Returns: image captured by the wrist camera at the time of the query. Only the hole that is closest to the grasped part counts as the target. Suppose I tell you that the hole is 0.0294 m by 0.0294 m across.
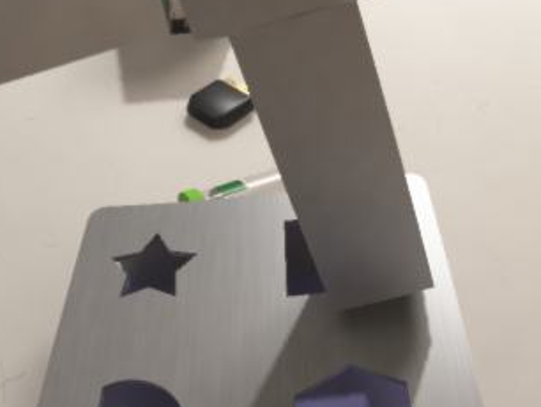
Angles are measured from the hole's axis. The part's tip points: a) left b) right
b

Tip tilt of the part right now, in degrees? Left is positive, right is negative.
-9°

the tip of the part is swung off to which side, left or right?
right

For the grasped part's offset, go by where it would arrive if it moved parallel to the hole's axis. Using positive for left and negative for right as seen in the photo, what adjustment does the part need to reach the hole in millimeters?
+11.2 mm

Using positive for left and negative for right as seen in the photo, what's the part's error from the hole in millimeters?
-11.2 mm

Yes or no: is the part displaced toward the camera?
Yes

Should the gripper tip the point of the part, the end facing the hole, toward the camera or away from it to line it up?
Away from it

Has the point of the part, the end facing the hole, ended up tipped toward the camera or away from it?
Toward the camera
